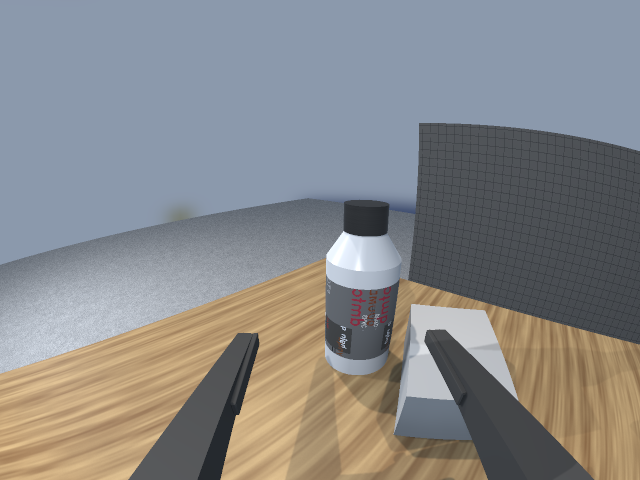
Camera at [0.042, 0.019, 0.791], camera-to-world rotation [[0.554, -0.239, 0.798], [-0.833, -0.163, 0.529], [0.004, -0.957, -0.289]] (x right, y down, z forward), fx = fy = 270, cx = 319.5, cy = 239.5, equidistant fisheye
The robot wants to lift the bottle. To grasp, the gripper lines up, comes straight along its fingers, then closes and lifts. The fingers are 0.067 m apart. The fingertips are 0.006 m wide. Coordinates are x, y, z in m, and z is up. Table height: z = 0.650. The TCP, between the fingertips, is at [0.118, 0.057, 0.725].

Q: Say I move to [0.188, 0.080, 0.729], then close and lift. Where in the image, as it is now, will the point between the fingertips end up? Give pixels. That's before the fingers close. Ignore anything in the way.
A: [367, 263]

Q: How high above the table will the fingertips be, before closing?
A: 0.079 m

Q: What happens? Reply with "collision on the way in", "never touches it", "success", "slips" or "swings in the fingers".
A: success
